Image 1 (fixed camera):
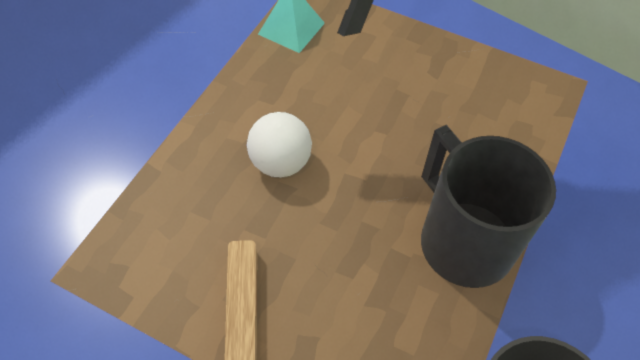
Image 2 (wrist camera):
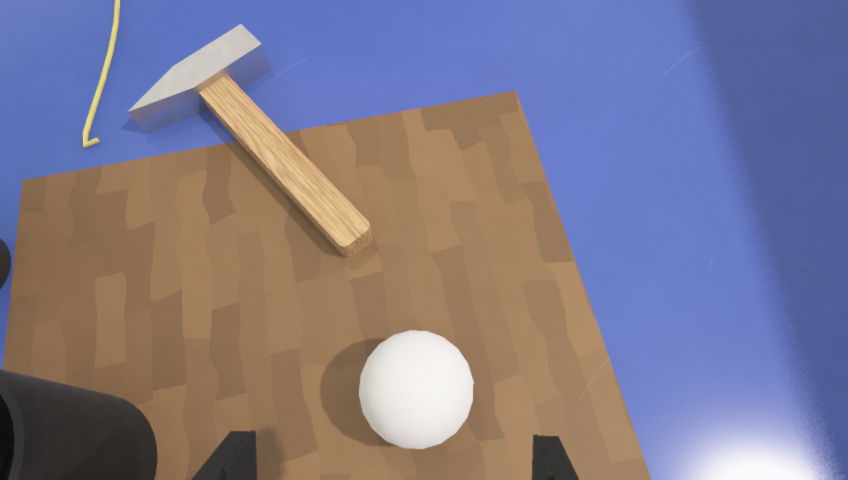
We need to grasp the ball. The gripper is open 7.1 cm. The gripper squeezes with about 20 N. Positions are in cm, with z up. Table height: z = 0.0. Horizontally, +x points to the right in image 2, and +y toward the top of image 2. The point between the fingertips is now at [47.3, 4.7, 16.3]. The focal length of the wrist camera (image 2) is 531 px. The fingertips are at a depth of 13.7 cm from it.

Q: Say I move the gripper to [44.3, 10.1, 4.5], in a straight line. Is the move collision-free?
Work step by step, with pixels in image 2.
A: Path of the gripper's tip: [393, 475] to [352, 355]
Height above the table: 16.3 cm to 4.5 cm
After 11.3 cm, a finger hits the ball at [432, 390].
Answer: No.

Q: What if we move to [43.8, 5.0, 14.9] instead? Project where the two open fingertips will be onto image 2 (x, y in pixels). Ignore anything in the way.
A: [150, 462] and [398, 466]

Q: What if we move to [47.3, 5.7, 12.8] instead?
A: [293, 439] and [510, 442]

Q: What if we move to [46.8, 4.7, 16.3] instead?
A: [239, 473] and [512, 478]

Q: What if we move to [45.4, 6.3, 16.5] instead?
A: [192, 410] and [457, 414]
